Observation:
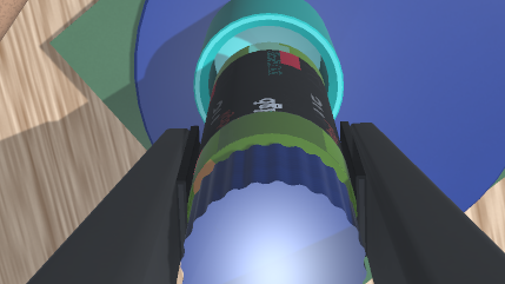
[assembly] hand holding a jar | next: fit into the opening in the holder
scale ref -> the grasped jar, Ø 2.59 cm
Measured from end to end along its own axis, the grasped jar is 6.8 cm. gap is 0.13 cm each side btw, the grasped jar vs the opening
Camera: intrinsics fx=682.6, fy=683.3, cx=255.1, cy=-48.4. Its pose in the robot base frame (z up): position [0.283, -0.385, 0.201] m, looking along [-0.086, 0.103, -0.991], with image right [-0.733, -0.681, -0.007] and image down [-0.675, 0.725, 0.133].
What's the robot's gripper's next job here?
It's lined up and straight, so push it straight in.

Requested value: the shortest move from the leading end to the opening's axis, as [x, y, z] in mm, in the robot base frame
[0.6, -0.5, 0.0]

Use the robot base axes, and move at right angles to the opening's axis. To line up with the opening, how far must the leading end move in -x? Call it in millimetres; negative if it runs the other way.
-0.6

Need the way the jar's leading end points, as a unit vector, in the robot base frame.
[0.00, 0.00, -1.00]

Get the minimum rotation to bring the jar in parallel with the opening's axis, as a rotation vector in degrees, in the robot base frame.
[0, 0, 0]
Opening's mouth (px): (268, 87)
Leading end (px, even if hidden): (269, 94)
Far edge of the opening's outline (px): (270, 145)
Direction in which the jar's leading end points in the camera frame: [0.01, -0.13, 0.99]
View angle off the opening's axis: 19°
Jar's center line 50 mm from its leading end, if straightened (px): (272, 202)
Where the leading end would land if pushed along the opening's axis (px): (268, 90)
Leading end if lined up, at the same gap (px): (268, 91)
